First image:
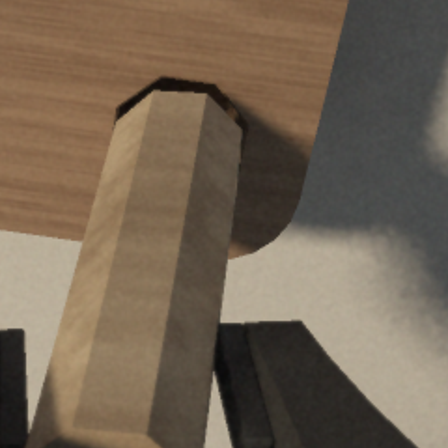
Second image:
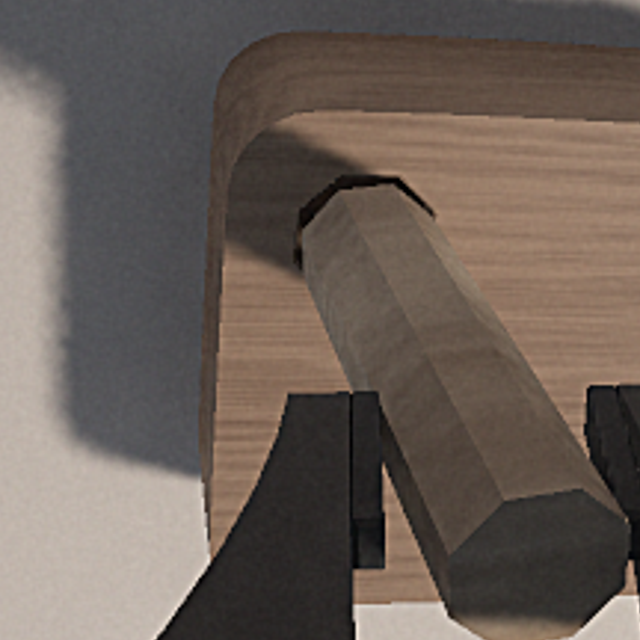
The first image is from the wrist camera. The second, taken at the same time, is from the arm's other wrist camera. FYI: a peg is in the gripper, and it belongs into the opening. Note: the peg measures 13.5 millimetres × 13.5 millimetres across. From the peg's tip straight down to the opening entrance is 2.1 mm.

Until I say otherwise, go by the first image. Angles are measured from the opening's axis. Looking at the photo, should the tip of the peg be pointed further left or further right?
It should be pointed further left.

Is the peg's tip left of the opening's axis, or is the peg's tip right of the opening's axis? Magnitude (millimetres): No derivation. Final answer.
0.0 mm

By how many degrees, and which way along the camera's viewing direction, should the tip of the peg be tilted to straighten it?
4° away from the camera

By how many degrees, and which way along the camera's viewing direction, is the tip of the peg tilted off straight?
4° toward the camera
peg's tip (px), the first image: x=177, y=148
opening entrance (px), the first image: x=178, y=141
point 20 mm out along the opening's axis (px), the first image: x=174, y=226
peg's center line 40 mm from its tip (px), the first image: x=132, y=373
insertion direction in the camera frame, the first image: [0.13, -0.56, 0.82]
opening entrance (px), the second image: x=364, y=237
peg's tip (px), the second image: x=368, y=248
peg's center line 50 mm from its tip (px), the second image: x=516, y=527
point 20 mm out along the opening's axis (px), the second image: x=396, y=341
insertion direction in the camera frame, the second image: [-0.14, -0.59, 0.80]
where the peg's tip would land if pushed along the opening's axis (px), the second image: x=365, y=238
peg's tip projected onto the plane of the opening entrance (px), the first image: x=177, y=140

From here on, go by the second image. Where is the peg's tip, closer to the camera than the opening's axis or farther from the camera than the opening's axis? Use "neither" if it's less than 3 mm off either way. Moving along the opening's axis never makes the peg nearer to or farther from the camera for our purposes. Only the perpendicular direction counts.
neither
